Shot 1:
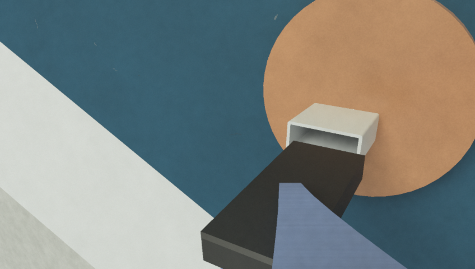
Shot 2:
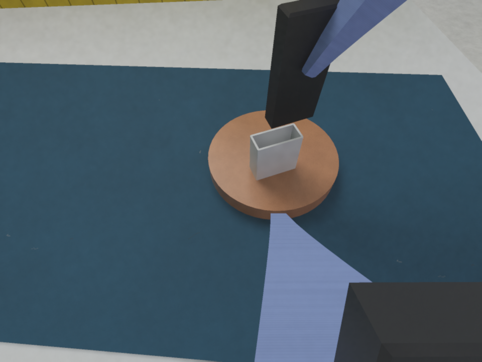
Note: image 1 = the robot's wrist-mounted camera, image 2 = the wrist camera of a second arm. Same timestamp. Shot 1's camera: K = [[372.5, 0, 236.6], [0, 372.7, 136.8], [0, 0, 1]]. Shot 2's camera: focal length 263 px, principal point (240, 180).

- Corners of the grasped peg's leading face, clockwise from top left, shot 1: (297, 142), (362, 156), (360, 174), (296, 159)
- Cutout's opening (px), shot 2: (276, 136)

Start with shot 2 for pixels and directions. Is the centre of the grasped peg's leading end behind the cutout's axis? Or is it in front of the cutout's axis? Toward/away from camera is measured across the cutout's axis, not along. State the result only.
Behind

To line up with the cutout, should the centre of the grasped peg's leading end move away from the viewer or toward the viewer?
Toward
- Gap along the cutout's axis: 1.45 cm

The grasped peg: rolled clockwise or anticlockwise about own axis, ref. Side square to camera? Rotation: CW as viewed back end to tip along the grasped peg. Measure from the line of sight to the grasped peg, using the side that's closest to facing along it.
Anticlockwise
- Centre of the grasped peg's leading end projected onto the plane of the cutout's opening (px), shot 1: (337, 146)
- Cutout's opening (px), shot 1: (321, 143)
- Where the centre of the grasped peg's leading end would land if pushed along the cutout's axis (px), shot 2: (285, 133)
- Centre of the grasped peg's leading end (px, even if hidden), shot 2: (288, 118)
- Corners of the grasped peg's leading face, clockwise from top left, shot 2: (266, 119), (304, 108), (310, 117), (272, 128)

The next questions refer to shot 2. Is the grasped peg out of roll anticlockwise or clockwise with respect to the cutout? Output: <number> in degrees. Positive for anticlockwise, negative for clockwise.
+1

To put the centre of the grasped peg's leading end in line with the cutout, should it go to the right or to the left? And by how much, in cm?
0.63 cm left
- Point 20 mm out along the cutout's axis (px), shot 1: (306, 159)
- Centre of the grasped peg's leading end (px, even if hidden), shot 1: (327, 157)

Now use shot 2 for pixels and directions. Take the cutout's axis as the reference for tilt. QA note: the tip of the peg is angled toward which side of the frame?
Left

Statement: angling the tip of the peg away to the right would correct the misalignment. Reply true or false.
true
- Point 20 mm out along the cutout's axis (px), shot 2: (279, 115)
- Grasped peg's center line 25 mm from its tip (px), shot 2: (295, 88)
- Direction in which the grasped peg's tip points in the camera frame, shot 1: [0.51, -0.38, 0.77]

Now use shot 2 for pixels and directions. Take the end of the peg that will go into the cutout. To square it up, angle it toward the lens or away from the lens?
Toward the lens

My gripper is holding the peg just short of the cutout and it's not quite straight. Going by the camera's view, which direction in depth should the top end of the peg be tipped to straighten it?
Away from the camera
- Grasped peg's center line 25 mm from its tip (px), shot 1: (306, 185)
